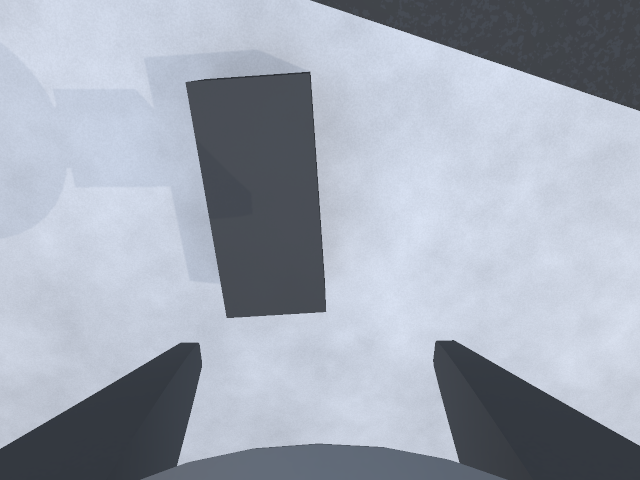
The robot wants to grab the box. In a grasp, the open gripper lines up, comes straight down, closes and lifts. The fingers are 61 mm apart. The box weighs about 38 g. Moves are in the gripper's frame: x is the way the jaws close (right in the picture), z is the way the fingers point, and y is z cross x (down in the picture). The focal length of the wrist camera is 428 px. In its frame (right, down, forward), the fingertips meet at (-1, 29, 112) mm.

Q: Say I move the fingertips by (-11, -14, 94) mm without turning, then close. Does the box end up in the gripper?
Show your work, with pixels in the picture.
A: Open fingertips: (223, 197) and (358, 196)
Their height above the table: 16 mm
Way in: a finger hits the box at (217, 214).
Answer: No.

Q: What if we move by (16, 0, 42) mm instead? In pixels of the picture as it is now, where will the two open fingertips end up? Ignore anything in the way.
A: (276, 277) and (449, 276)

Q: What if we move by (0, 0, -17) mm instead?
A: (182, 400) and (453, 397)

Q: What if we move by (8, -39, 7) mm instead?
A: (223, 201) and (475, 199)
